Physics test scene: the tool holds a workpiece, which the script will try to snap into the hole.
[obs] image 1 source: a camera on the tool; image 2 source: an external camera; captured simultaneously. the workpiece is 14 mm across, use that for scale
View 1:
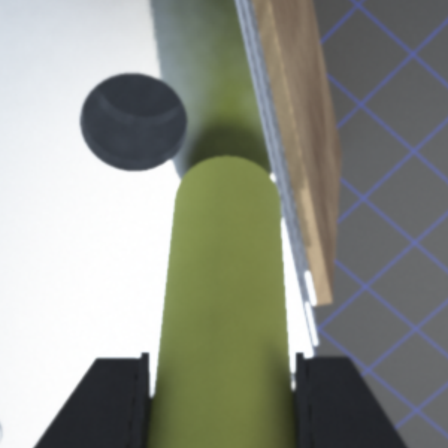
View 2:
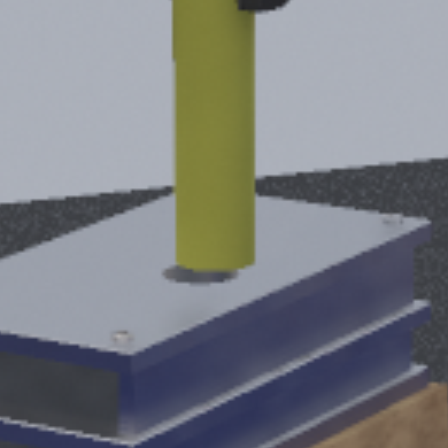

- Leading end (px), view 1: (227, 205)
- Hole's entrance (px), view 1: (133, 123)
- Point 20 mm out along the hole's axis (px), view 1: (121, 187)
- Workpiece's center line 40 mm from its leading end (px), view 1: (223, 374)
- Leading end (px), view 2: (215, 260)
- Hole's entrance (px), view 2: (201, 273)
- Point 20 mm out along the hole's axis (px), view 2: (200, 164)
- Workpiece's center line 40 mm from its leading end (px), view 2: (213, 34)
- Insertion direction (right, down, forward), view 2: [0.01, 0.94, 0.35]
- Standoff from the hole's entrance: 6 mm
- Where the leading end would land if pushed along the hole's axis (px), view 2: (215, 295)
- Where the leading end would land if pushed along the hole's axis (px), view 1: (227, 185)

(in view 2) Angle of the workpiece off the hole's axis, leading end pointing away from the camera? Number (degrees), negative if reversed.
0

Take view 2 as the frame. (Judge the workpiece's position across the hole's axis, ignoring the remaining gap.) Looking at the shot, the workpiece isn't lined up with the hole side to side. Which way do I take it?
Left

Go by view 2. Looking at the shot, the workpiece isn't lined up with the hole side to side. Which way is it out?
Right

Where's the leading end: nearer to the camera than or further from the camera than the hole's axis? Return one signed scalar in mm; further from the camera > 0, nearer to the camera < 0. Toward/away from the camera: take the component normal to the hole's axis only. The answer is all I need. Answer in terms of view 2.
-15

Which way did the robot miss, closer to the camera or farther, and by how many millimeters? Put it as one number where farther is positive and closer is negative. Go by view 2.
-15 mm
